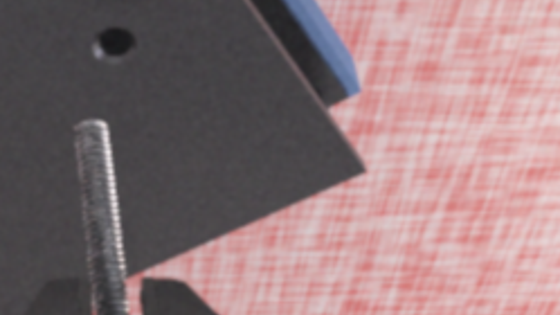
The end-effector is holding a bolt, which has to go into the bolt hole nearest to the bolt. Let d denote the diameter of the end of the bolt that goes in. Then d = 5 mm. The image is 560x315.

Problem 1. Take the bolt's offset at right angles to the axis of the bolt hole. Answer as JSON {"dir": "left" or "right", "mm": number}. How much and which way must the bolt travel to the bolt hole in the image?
{"dir": "right", "mm": 2.9}
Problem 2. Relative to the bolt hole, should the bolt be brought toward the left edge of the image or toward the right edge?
It should be brought toward the right edge.
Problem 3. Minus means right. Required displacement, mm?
-2.9 mm
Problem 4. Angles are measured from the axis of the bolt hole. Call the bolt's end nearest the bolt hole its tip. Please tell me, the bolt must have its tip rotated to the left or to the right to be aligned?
To the right.
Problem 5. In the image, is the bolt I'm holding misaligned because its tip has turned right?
No
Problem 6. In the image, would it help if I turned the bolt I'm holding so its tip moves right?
Yes
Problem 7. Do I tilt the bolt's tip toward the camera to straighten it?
No.
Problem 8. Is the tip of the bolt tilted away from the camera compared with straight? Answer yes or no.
no
